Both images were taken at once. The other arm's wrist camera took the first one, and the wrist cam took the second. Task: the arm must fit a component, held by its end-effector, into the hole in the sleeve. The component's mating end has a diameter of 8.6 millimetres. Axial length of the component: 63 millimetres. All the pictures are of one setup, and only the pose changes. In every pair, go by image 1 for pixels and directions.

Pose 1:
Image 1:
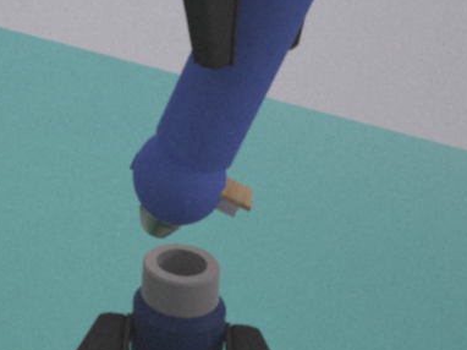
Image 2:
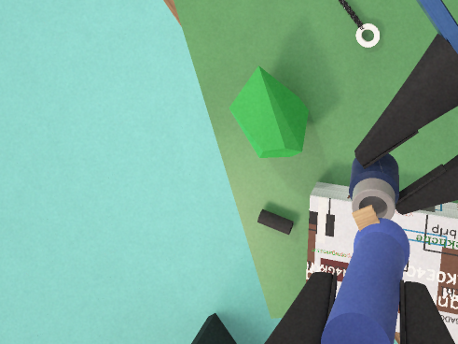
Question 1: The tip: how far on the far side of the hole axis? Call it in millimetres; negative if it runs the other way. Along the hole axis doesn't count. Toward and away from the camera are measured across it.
-1.4

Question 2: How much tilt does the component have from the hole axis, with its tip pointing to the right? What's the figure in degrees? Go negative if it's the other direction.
-19.7

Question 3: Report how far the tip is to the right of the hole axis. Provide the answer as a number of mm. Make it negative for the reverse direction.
-5.5

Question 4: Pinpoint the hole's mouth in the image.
[181, 262]

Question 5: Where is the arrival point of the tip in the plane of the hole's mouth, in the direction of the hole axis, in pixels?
[152, 263]

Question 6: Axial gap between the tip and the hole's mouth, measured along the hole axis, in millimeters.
7.0 mm

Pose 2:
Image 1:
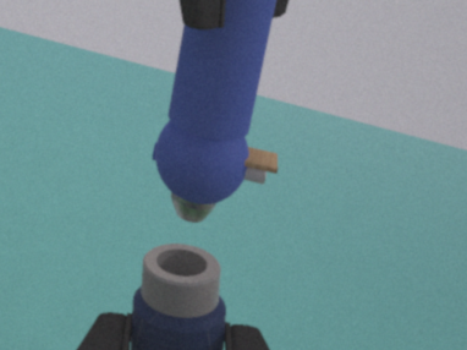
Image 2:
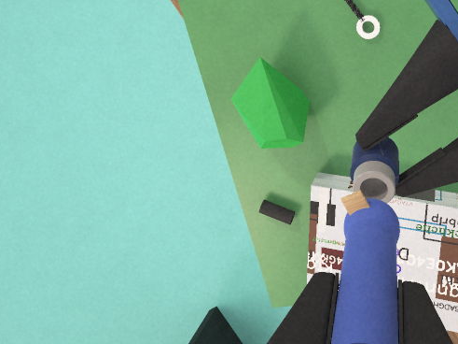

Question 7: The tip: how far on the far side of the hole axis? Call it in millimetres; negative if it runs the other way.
-0.8

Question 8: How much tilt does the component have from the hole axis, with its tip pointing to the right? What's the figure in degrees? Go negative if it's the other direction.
-6.6

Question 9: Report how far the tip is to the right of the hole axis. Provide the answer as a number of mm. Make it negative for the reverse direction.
+1.1

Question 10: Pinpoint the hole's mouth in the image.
[181, 262]

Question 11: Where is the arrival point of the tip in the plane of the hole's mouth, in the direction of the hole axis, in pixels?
[187, 265]

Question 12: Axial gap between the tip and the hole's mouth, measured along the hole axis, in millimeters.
10.2 mm

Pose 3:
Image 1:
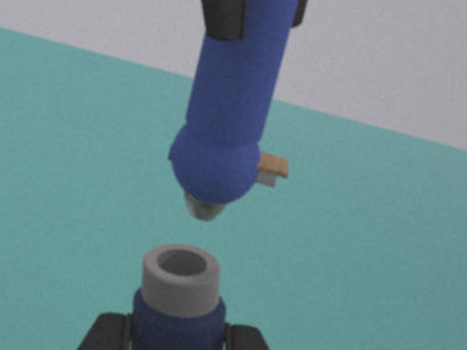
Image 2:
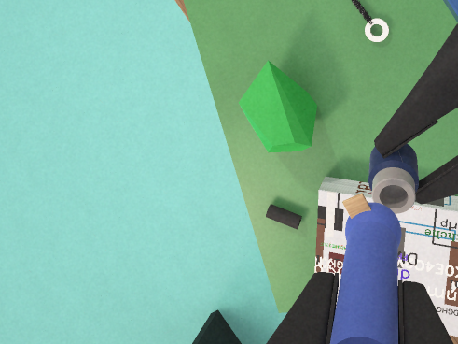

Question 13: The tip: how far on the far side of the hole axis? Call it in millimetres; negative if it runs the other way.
+5.3

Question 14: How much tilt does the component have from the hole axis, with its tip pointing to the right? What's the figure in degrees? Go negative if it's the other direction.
-9.1

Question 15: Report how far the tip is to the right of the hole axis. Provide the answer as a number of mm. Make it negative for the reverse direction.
+3.3

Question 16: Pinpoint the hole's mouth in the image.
[181, 262]

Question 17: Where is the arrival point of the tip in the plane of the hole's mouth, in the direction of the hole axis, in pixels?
[199, 250]

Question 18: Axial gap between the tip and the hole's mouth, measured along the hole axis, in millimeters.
7.8 mm

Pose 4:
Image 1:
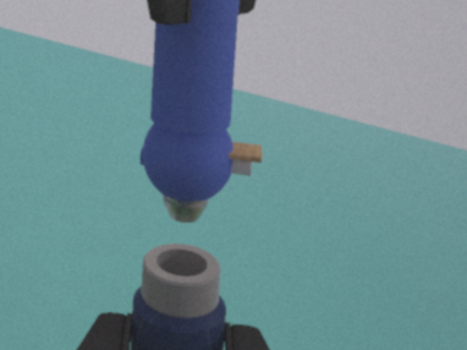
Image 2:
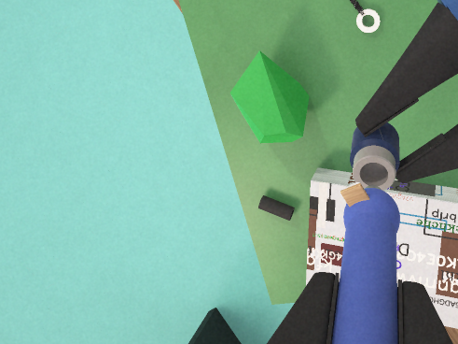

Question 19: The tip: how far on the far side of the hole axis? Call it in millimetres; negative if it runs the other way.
0.0

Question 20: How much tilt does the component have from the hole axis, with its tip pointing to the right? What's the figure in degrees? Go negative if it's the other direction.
0.0

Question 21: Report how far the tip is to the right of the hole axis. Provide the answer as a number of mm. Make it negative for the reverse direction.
0.0

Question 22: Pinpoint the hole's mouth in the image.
[181, 262]

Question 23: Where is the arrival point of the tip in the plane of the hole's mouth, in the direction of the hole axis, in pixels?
[181, 262]

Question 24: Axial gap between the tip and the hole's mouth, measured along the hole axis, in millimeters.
9.3 mm

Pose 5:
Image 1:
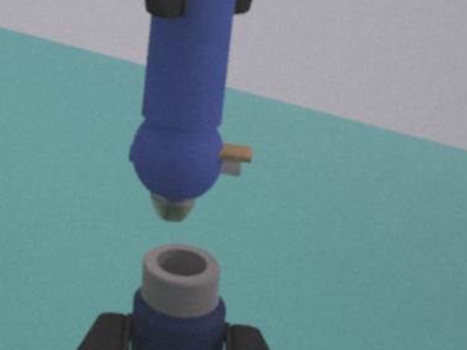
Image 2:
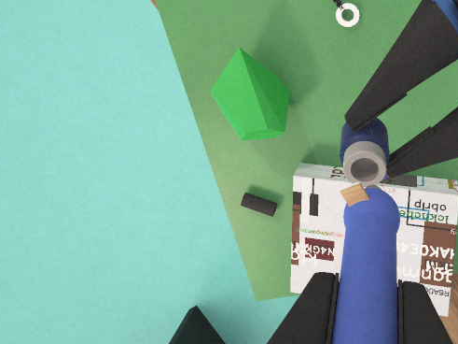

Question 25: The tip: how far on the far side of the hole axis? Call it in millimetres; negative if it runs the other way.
-1.5

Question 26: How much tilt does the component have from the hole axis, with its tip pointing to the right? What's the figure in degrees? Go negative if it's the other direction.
-2.5

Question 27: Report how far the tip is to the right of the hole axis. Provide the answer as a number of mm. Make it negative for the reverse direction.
-2.5

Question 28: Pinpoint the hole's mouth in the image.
[181, 262]

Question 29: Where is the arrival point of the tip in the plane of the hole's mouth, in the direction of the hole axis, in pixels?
[168, 264]

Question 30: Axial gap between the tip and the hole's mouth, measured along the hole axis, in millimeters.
9.9 mm
